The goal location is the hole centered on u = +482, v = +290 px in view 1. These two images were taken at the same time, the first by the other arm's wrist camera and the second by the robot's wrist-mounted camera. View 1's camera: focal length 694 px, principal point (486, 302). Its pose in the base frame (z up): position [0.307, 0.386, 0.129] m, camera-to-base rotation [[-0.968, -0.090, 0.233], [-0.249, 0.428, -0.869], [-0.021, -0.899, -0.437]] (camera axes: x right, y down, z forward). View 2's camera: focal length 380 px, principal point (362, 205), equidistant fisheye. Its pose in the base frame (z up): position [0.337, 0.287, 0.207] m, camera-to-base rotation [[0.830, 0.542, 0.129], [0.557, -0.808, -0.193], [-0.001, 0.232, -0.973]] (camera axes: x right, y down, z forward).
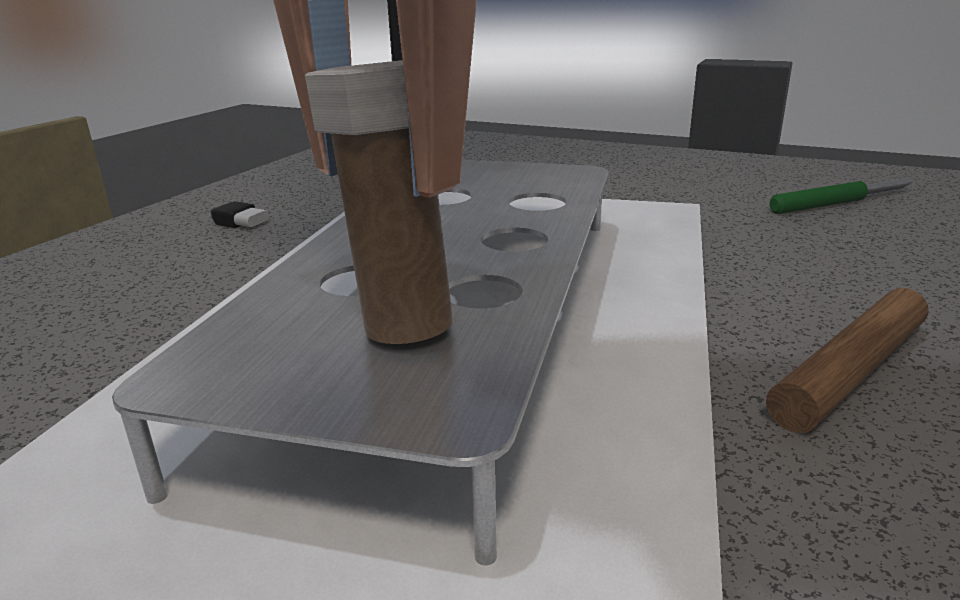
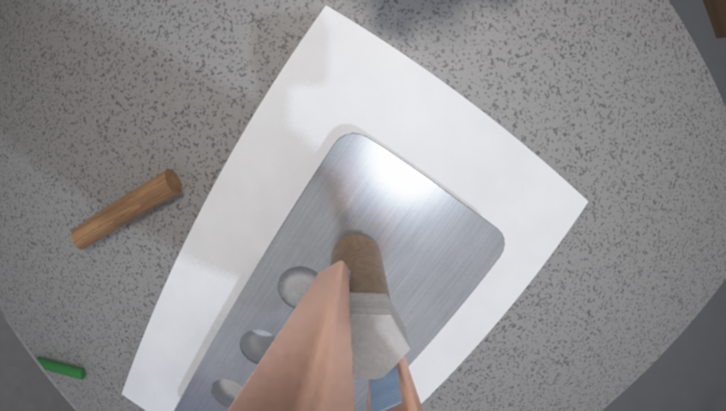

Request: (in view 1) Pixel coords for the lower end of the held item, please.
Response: (409, 324)
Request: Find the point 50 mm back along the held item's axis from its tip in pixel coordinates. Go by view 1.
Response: (382, 137)
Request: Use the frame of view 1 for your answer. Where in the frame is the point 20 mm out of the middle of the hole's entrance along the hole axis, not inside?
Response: (481, 228)
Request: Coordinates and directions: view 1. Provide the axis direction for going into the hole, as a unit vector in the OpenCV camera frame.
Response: [0.02, 0.90, 0.44]
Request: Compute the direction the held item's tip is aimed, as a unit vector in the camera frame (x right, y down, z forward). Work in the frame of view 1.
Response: [0.09, 0.92, 0.38]
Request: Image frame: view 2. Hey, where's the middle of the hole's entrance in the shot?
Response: (301, 288)
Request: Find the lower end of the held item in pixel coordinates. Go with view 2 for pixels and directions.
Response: (356, 258)
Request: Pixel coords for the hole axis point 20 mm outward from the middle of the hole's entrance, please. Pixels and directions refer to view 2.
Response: (294, 308)
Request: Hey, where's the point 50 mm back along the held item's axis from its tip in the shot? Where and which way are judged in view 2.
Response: (359, 320)
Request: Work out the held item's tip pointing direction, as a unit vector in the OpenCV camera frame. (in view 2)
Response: [-0.04, -0.31, 0.95]
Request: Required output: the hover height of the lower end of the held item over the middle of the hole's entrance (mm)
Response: 2.3 mm
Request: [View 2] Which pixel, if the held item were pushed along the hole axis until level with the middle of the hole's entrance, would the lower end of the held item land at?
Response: (356, 256)
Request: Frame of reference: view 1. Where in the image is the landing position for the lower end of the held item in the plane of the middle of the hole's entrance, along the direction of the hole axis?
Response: (409, 331)
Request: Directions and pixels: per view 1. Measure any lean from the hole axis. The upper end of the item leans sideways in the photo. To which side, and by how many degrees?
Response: Left, 4°
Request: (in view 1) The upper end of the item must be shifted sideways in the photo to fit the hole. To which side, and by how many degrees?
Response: Right, 4°
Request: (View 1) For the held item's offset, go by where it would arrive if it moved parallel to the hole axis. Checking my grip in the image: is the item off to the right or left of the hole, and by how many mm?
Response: Left, 21.5 mm
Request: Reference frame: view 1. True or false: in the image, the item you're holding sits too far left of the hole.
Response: True
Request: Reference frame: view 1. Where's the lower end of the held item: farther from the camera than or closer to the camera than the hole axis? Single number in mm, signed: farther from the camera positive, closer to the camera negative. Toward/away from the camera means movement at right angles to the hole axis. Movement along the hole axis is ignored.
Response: -24.1
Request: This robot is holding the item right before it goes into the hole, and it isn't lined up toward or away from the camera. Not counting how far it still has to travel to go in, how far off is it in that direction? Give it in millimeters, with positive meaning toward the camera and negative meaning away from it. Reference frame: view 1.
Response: +24.1 mm
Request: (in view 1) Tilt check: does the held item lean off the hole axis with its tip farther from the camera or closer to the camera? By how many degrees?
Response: closer, 4 degrees
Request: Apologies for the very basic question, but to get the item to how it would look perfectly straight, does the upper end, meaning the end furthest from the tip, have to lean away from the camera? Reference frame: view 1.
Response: No
